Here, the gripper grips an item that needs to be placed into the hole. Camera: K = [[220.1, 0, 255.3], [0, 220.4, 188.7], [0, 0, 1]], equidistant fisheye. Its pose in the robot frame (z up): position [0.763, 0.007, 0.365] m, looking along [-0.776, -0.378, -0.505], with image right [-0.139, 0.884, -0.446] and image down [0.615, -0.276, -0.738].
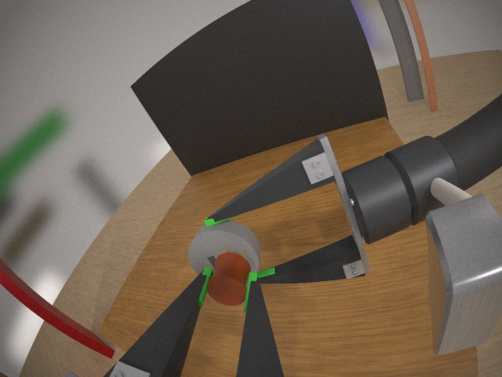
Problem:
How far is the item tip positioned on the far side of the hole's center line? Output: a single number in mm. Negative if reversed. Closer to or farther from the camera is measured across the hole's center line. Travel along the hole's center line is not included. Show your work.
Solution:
Tip at (235, 256), hole at (221, 263)
Gap along the axis ≈ 3.1 mm
Pushed straight in, it lands at (236, 254)
Its miss has a component of 13.4 px closer to the camera
Scale that way ≈ 0.85 px/mm
Offset = 13.4 / 0.85 = 15.8 mm
=> -15.8
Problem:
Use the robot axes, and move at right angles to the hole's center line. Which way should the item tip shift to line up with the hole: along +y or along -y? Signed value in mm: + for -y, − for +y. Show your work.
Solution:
Move right ≈ -9.8 mm, along [0.07, 0.73, -0.68]
Move farther from the camera ≈ 15.6 mm, along [0.31, -0.66, -0.68]
y: -9.8 × 0.73 + 15.6 × -0.66 = -17.4 mm
=> 17.4
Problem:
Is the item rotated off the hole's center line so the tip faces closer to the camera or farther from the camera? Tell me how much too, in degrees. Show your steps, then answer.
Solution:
If it were straight, the item would be seen about 39° from end-on
It's seen about 38° from end-on
Its tail end leans 39 - 38 = 1° closer to the camera, so its tip points farther from the camera
=> farther, 1°
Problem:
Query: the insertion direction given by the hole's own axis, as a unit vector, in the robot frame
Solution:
[-0.95, -0.16, -0.27]
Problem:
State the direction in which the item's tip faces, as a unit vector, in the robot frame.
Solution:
[-0.94, -0.20, -0.27]
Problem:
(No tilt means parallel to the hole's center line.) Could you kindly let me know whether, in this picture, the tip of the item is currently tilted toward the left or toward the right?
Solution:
The tip is tilted toward the left.
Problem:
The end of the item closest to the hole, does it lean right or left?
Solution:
It leans left.
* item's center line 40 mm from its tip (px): (227, 289)
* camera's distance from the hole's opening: 20.1 cm
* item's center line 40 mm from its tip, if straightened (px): (224, 289)
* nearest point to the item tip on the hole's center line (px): (220, 265)
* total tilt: 3°
